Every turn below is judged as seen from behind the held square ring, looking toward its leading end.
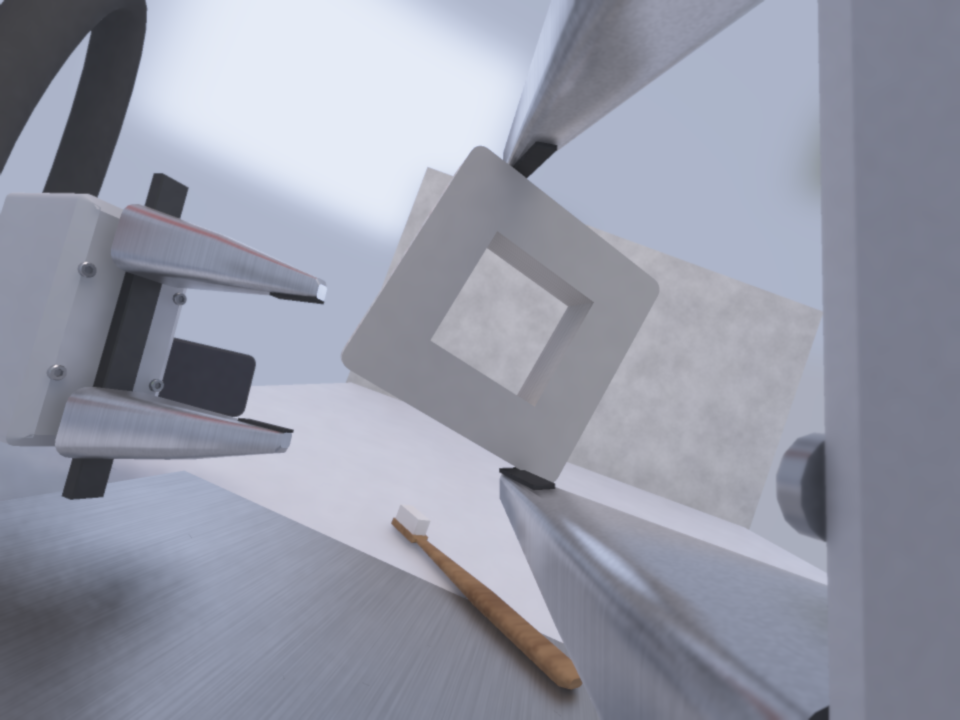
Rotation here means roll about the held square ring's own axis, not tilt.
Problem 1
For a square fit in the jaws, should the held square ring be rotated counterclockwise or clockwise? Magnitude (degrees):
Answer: counterclockwise, 30.1°
